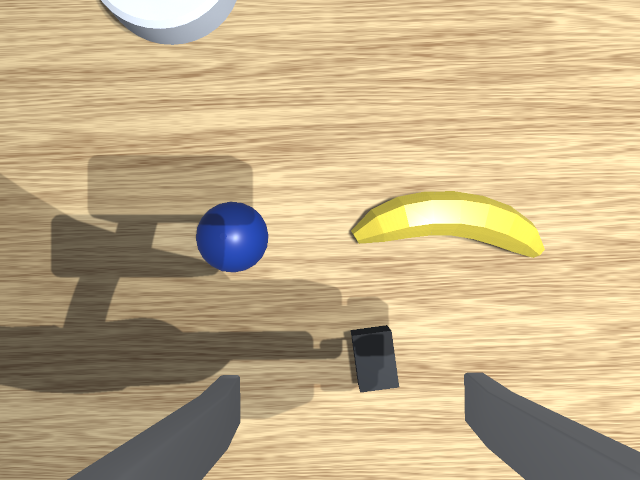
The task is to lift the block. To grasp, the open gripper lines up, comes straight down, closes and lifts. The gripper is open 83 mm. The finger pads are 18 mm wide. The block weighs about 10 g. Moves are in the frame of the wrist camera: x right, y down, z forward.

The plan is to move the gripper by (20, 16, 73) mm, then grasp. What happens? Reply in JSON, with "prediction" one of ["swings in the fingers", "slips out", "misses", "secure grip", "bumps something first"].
{"prediction": "misses"}

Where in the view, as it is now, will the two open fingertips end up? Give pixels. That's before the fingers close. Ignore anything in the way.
(303, 370) and (447, 368)
